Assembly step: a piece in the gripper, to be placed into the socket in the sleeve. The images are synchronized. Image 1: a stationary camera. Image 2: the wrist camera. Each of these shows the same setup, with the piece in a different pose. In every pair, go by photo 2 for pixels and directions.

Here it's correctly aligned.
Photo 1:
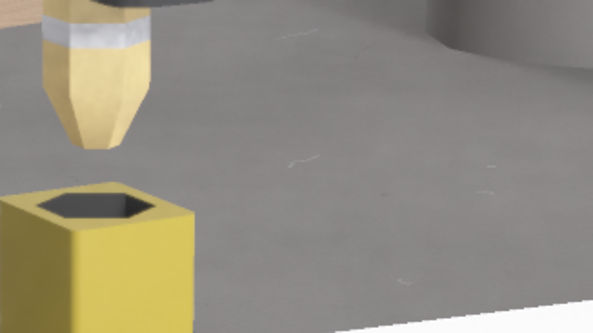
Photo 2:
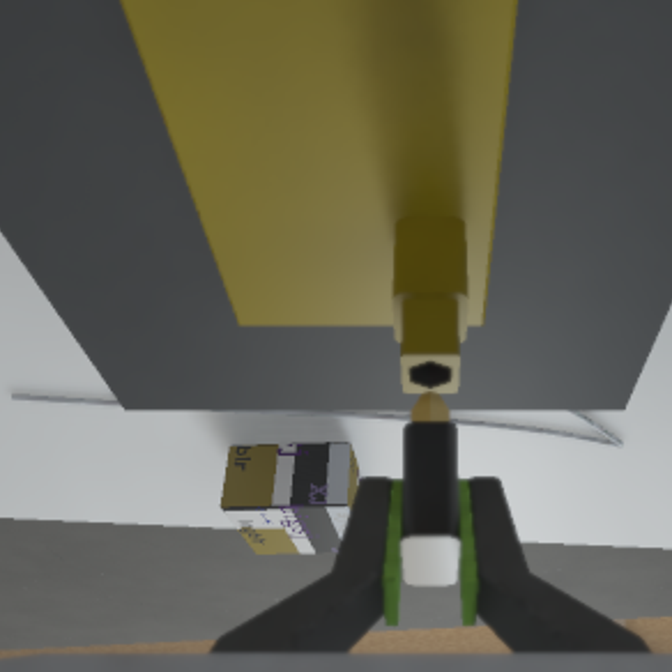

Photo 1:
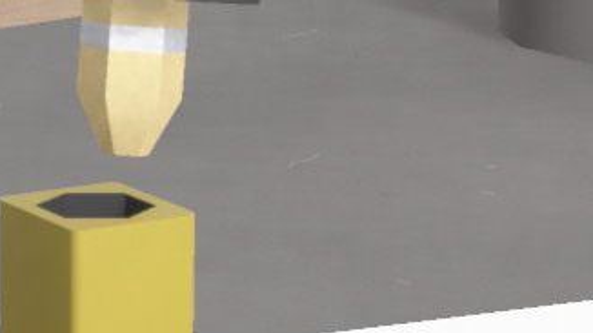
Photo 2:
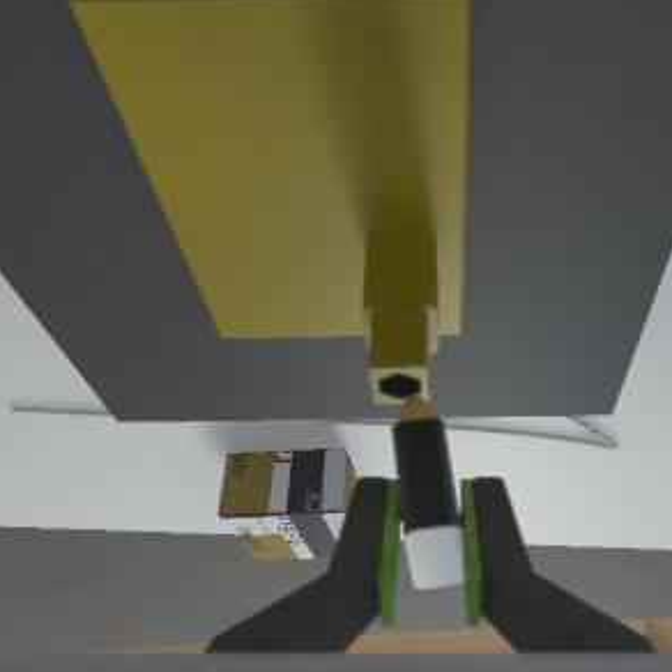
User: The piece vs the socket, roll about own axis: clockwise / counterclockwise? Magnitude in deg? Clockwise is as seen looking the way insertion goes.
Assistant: Counterclockwise, 2°
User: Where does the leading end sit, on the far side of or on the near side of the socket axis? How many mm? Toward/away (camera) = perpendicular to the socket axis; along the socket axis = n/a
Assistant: Near side, 1 mm
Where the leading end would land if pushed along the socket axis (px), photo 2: [414, 385]

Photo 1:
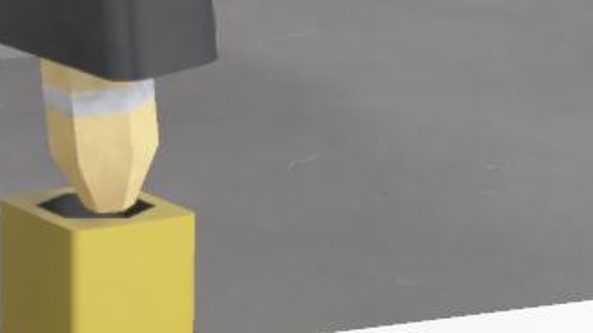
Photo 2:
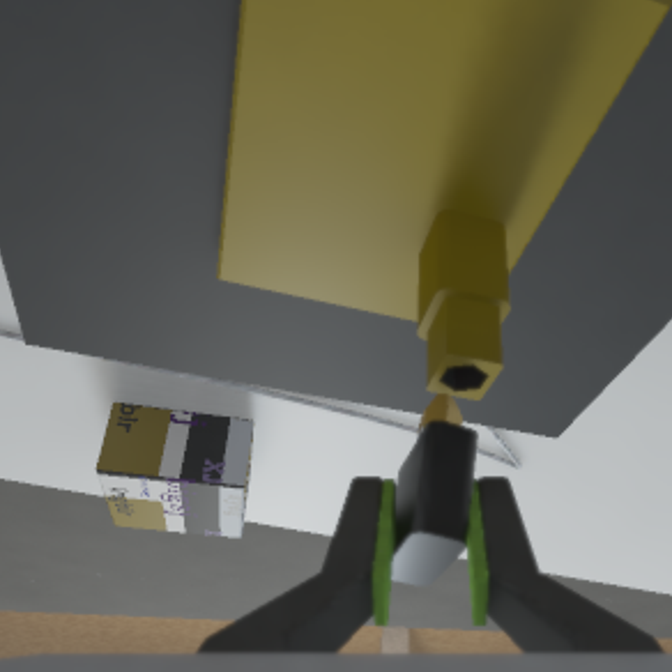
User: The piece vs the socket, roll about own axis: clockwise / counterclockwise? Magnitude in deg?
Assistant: Counterclockwise, 1°
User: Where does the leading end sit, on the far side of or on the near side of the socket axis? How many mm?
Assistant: Far side, 5 mm
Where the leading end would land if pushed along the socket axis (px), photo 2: [444, 392]

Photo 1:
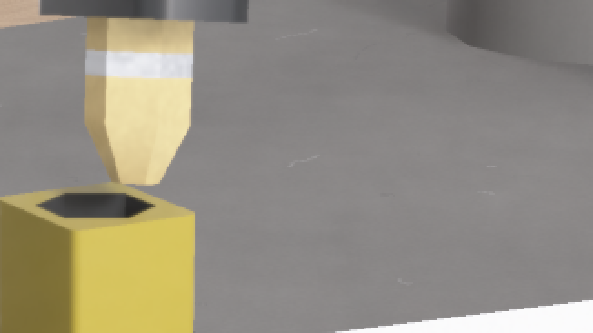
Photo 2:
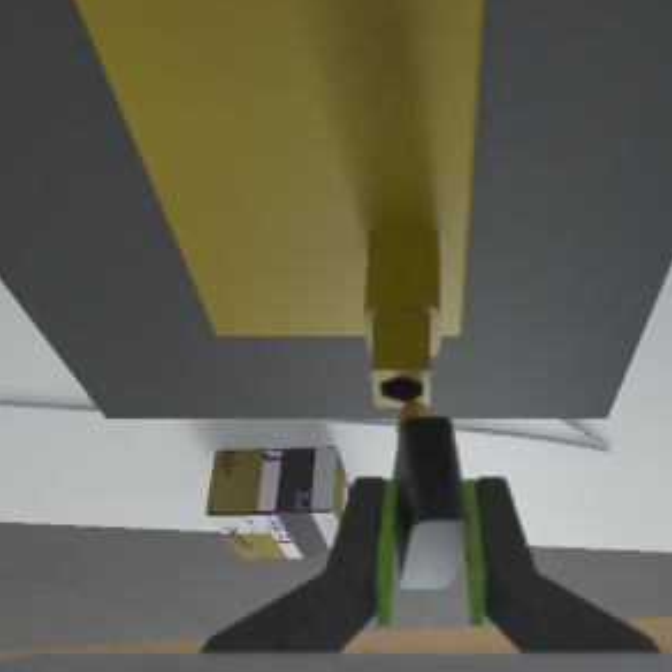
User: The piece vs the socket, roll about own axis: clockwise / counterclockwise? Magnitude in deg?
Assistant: Clockwise, 8°
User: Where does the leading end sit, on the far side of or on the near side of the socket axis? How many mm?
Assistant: Far side, 2 mm
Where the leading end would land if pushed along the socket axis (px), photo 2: [413, 396]

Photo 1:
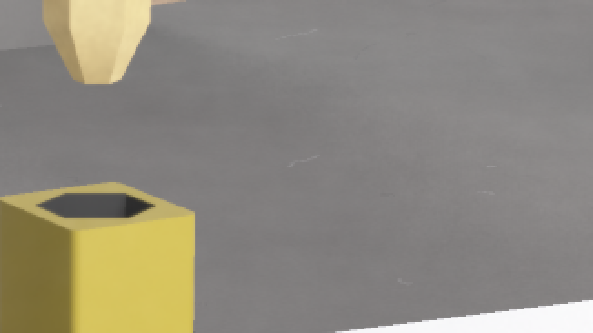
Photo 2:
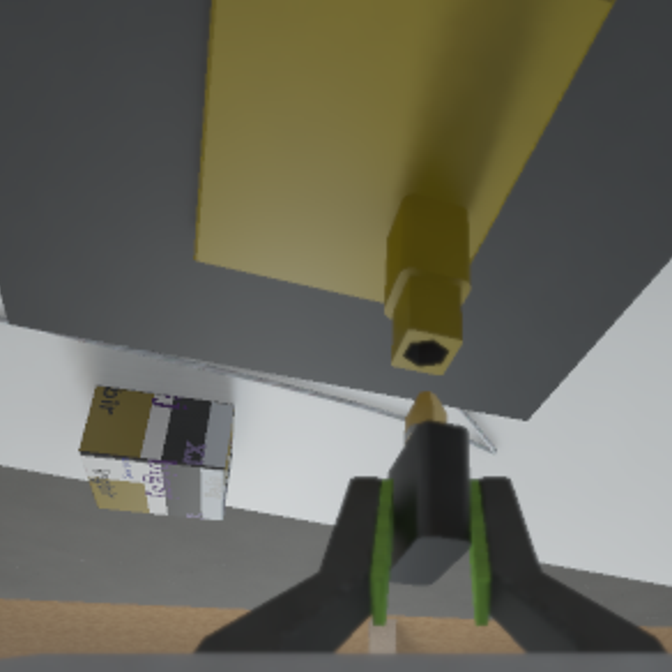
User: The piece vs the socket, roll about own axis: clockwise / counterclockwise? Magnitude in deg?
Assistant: 0°
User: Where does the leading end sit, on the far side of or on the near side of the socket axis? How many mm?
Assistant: 0 mm
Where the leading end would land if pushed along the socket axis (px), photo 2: [426, 353]

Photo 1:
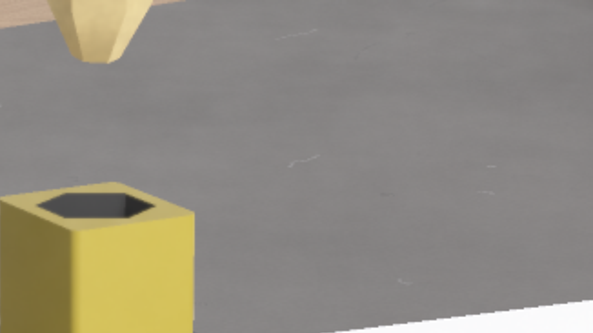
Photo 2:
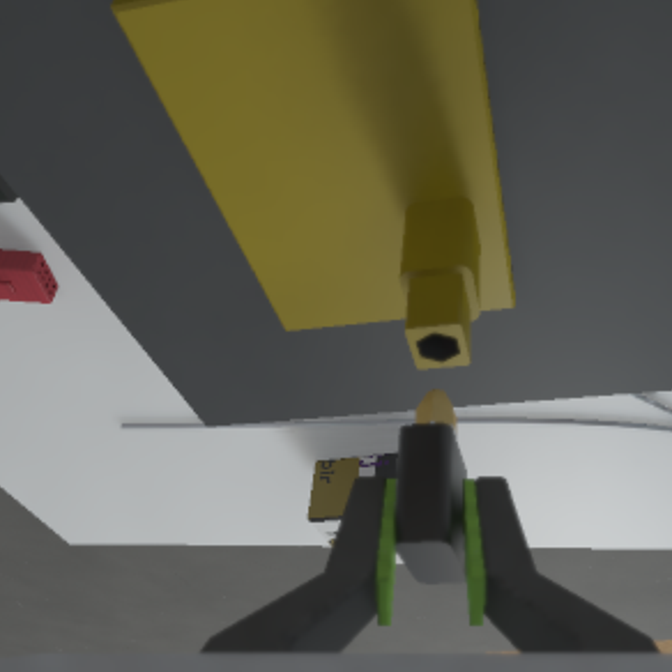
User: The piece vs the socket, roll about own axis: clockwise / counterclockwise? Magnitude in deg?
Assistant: Clockwise, 1°
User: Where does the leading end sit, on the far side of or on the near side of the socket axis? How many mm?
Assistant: Near side, 1 mm
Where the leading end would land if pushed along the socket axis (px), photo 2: [439, 346]
